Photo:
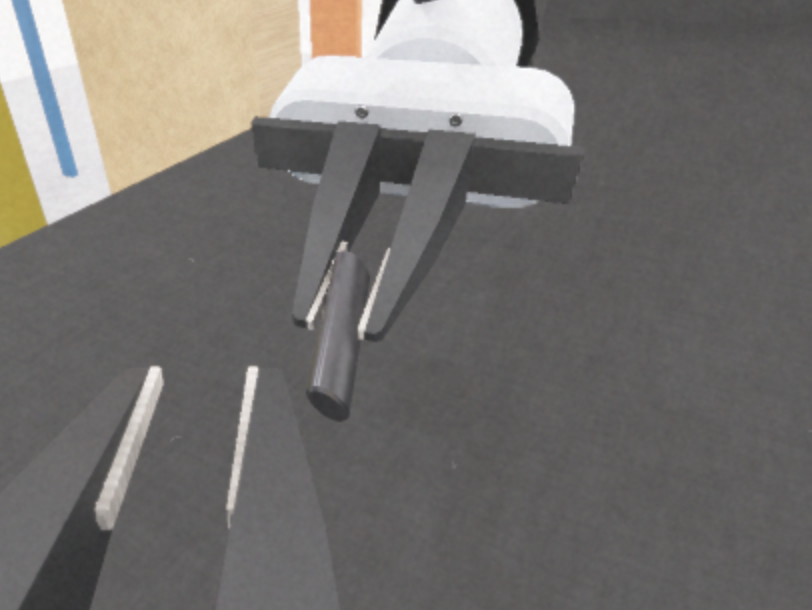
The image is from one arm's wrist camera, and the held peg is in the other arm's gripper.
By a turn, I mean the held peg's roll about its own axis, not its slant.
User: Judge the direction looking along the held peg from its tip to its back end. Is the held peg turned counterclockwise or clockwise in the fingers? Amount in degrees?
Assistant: 28.9 degrees counterclockwise
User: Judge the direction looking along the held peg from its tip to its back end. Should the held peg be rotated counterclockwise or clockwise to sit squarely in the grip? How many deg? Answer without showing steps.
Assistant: 28.9 degrees clockwise
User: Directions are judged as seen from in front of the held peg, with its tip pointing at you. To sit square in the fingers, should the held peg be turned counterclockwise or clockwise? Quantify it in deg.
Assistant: 28.9 degrees clockwise
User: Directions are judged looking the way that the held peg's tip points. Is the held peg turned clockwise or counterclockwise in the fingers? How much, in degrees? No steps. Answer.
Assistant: 28.9 degrees clockwise
